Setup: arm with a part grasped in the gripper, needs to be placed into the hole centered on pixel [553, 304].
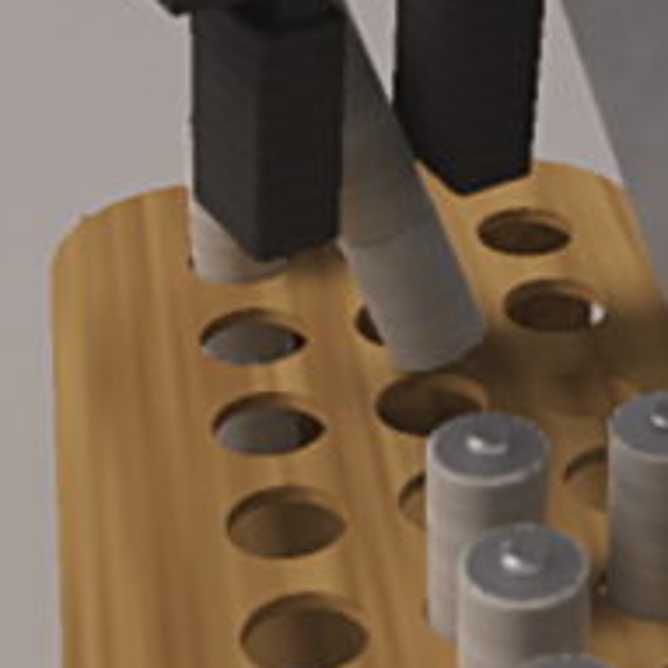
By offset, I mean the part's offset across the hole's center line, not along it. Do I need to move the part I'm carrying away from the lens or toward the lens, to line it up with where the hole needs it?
I need to move it away from the lens.
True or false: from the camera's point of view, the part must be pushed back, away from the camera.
True
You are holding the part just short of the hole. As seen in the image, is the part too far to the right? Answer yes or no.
No
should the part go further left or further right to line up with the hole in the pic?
further right
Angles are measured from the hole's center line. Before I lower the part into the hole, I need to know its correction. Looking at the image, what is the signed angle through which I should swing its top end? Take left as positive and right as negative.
-20°
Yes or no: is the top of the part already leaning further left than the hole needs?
yes
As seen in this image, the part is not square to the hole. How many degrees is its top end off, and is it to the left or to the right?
20 degrees, to the left
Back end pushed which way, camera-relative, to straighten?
Toward the camera.
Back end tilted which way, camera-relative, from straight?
Away from the camera.
